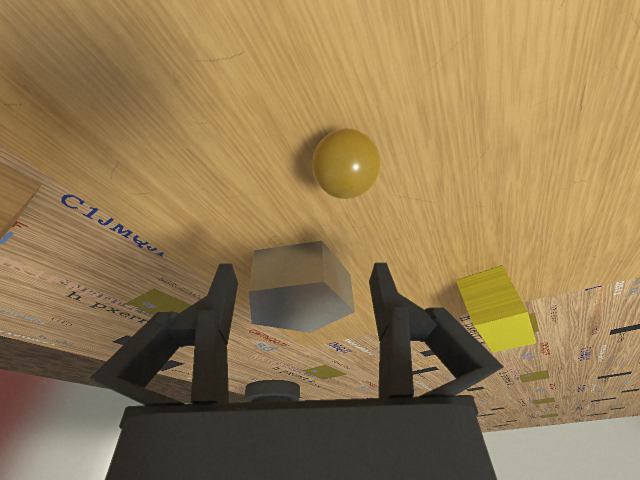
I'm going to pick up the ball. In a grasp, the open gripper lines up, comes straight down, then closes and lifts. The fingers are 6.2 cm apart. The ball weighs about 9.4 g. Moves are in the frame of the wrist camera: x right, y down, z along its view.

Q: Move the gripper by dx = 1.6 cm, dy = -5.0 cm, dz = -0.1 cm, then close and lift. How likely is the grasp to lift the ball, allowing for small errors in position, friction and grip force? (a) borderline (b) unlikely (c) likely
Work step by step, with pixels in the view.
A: Open fingertips: (270, 161) and (407, 163)
Their height above the table: 1.6 cm
Way in: clear.
The fingers overlap it by 1.5 cm from their tips.
Width at the pads: 3.0 cm
Once gripped, the pads press on it about 5° from head-on.
Weight: about 9.4 g
Center of mass: (346, 164), 0.2 cm horizontally from the middle of where it's gripped
The pads can hold that.
Answer: c
